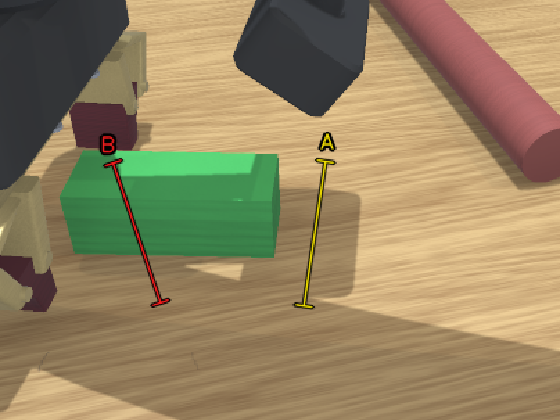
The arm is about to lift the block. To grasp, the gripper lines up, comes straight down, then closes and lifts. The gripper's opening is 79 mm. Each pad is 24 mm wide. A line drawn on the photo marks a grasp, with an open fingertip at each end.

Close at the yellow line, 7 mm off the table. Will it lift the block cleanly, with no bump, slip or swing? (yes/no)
no
